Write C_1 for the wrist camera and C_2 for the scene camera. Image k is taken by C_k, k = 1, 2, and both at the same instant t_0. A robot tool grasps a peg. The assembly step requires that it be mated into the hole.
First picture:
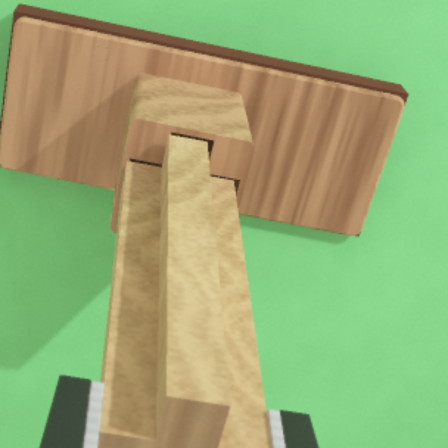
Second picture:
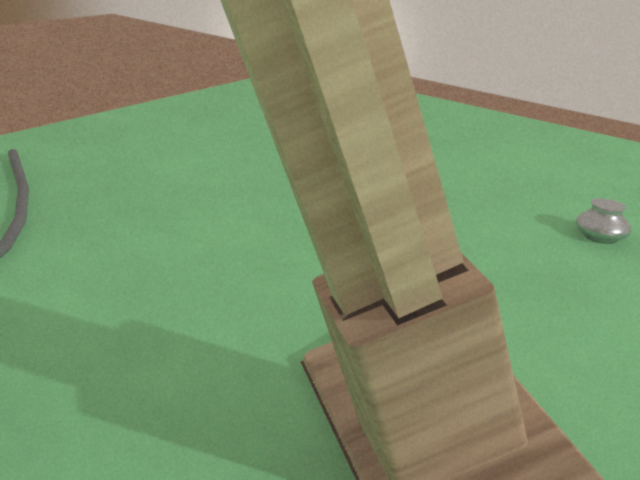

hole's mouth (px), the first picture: (180, 189)
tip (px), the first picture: (176, 188)
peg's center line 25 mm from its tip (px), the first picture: (177, 228)
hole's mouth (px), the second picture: (397, 284)
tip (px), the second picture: (396, 278)
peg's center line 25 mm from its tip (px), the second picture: (367, 190)
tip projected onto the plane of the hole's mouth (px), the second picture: (397, 281)
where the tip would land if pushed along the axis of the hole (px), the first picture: (176, 187)
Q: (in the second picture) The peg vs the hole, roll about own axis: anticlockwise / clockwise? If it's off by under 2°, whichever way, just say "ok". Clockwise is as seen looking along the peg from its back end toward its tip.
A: ok
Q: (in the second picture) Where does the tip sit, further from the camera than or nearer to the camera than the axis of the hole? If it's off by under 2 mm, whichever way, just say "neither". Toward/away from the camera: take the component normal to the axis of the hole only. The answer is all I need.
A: neither
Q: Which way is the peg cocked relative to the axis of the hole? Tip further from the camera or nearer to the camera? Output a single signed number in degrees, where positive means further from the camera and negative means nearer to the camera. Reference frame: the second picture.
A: 1
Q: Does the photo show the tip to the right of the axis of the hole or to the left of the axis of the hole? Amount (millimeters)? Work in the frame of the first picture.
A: 1.1 mm left
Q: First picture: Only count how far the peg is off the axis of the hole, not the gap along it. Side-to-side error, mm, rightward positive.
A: -1.1 mm
